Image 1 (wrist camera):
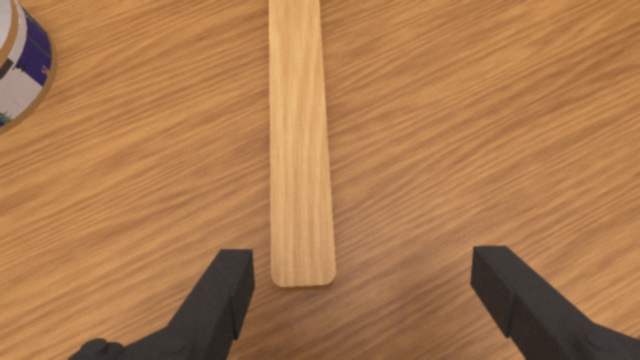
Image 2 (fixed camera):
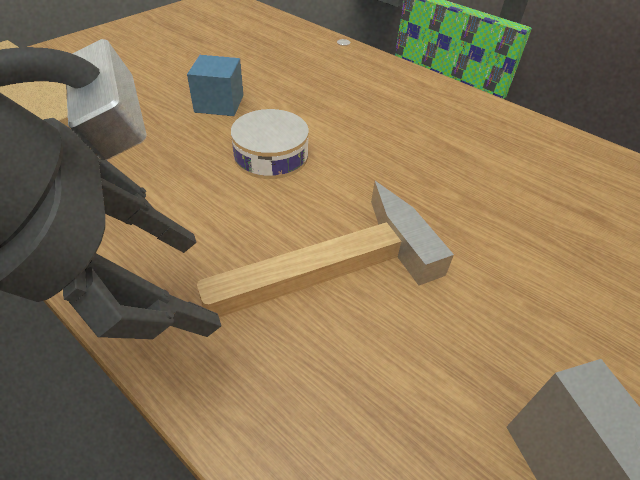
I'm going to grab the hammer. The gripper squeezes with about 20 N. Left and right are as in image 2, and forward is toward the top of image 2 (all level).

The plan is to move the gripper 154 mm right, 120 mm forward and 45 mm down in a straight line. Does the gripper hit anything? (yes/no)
yes
